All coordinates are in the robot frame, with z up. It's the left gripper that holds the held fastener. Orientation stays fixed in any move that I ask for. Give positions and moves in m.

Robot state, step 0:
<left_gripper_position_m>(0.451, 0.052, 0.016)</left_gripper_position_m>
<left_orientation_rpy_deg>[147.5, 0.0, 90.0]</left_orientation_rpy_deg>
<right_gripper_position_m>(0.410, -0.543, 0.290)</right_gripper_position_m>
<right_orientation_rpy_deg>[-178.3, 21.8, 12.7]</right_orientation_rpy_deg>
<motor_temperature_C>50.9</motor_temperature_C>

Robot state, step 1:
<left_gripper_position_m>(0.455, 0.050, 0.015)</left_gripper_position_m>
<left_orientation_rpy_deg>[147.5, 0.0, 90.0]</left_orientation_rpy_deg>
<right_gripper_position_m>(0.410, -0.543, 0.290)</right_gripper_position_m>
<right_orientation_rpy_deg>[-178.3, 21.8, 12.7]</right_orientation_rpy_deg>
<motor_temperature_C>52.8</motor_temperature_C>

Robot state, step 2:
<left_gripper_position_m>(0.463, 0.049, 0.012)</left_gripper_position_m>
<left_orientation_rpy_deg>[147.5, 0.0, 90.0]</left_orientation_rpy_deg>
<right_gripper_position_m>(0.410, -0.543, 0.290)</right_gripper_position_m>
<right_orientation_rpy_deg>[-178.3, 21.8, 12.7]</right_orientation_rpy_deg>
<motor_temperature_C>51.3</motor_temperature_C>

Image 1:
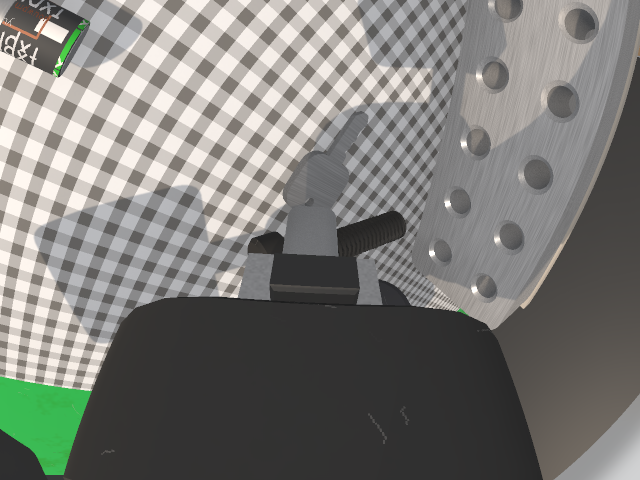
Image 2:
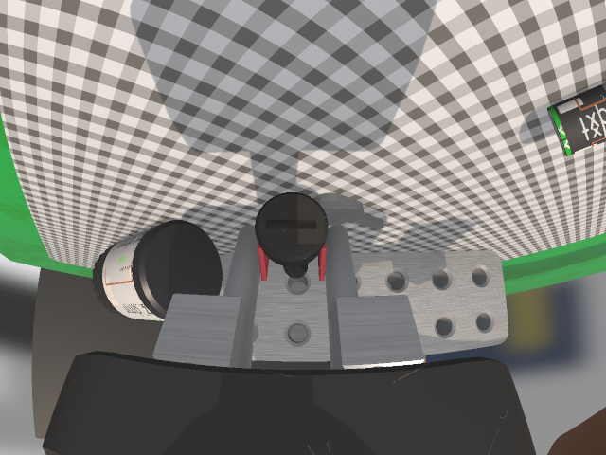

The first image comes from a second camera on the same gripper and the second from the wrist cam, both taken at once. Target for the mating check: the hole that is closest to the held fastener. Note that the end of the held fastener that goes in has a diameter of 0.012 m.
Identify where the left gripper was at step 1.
(0.455, 0.050, 0.015)
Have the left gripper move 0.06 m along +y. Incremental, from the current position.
(0.000, 0.060, 0.000)
